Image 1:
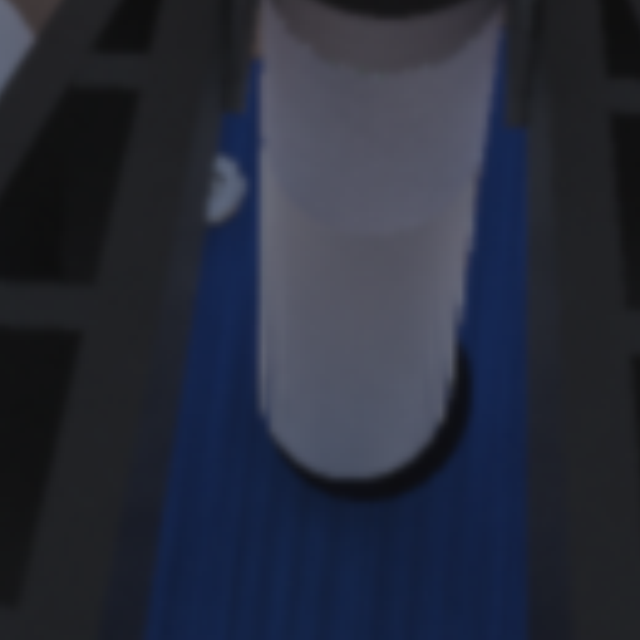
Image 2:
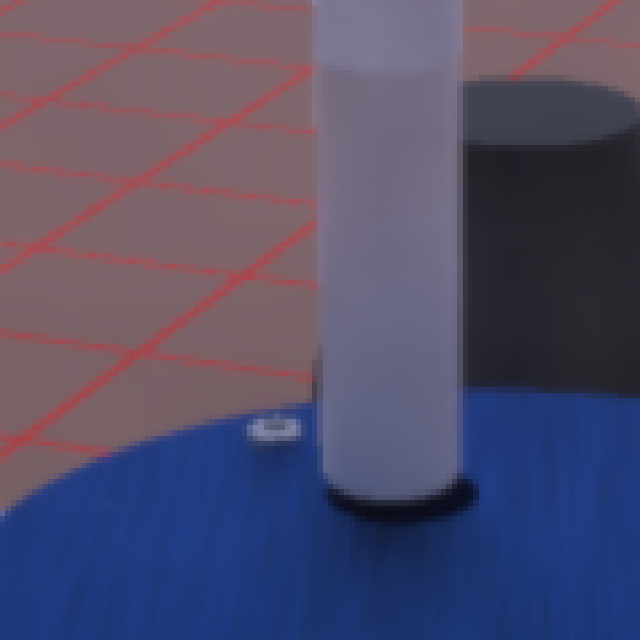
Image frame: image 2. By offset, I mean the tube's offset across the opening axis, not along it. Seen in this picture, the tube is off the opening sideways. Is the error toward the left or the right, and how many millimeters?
Toward the left, 1 mm

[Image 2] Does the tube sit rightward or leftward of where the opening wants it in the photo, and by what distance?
Leftward, 1 mm
